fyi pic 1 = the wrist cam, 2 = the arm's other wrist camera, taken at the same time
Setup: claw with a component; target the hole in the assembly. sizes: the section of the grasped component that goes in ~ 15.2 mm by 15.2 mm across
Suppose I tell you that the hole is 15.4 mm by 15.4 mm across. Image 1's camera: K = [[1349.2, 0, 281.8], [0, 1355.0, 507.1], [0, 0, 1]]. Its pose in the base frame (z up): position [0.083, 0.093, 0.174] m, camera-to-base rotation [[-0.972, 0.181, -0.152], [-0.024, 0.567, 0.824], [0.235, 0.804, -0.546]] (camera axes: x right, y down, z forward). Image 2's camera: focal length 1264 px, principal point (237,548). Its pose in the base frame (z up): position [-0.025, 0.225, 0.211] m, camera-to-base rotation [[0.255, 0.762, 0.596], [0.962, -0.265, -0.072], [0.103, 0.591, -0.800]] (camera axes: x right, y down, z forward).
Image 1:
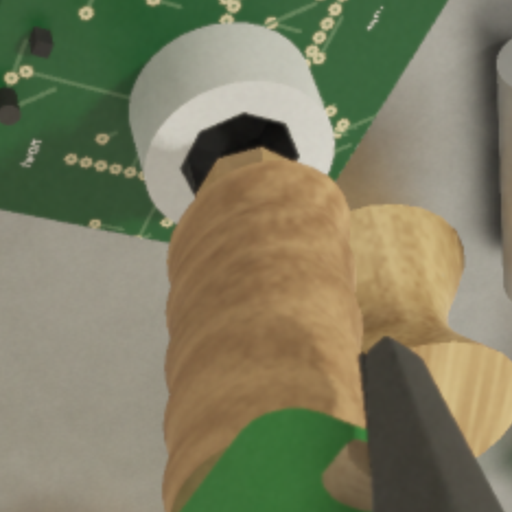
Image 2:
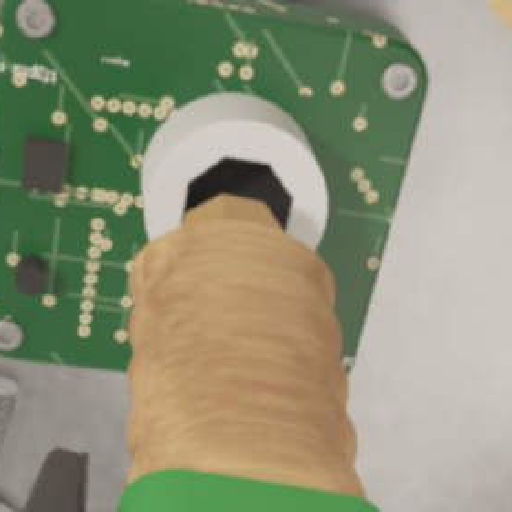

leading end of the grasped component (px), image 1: (255,195)
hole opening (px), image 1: (240,162)
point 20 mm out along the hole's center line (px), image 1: (272,260)
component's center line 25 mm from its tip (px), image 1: (260,315)
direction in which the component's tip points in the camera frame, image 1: [-0.04, -0.75, 0.65]
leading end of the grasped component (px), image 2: (229,239)
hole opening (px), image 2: (236,212)
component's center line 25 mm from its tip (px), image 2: (237,350)
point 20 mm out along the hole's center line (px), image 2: (251,266)
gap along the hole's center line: 9.2 mm
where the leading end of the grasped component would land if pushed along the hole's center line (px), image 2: (223,215)
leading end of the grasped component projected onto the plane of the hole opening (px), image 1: (240,151)

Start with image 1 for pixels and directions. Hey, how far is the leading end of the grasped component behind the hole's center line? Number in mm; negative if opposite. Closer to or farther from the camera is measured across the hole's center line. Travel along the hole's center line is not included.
-2.0

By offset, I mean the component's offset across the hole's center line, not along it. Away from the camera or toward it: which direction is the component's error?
Toward the camera.

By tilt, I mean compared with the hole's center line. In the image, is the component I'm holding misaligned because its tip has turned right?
Yes

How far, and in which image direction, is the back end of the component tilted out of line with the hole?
9° to the left

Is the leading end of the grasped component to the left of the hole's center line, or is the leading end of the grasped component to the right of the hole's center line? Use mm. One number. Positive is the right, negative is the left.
+0.5

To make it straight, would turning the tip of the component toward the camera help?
Yes

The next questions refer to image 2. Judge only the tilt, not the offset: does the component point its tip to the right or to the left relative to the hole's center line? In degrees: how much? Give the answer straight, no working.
6° right
